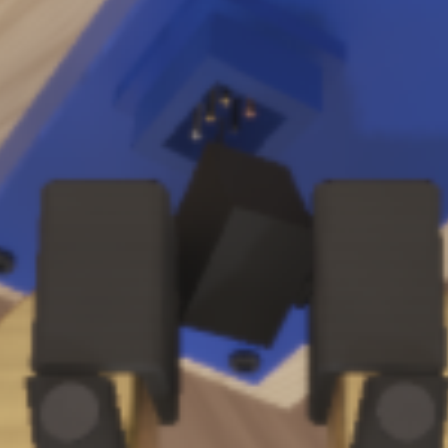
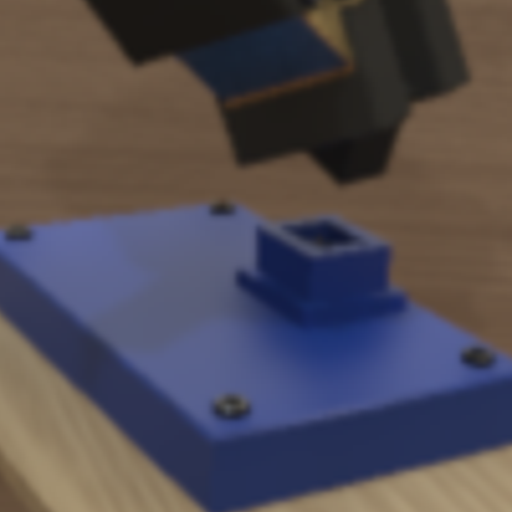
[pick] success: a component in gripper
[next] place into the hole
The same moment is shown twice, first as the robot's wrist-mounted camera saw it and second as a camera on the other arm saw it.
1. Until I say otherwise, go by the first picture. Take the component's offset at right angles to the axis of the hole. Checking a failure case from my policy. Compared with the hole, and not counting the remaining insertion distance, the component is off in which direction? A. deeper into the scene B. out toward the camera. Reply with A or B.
B

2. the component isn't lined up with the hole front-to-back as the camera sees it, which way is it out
forward, toward the camera

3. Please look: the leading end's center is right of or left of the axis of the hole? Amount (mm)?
Right, 0.7 mm

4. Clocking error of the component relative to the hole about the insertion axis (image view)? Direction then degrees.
CCW 8 deg

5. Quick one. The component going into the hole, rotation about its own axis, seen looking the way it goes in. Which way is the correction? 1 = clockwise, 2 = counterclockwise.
1

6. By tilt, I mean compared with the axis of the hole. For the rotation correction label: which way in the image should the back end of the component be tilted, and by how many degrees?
Left, 11°

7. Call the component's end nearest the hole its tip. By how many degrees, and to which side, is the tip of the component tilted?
11° to the left

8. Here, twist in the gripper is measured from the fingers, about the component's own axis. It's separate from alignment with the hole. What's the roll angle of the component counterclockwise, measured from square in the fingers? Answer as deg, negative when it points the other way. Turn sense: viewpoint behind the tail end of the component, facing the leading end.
-24

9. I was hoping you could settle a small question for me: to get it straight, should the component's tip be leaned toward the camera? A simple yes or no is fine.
Yes
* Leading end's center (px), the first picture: [225, 200]
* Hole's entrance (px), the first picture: [224, 131]
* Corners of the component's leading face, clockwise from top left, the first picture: [207, 138], [287, 164], [242, 258], [164, 235]
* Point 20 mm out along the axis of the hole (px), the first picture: [212, 279]
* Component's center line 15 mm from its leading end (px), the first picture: [253, 279]
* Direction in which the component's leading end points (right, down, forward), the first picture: [-0.19, -0.48, 0.86]
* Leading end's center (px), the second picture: [338, 160]
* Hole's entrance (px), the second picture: [323, 234]
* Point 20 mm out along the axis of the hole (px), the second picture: [330, 102]
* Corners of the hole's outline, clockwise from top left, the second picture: [278, 227], [328, 220], [368, 241], [317, 249]
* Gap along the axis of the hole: 11.8 mm
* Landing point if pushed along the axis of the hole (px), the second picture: [334, 238]
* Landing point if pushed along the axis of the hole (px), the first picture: [231, 116]
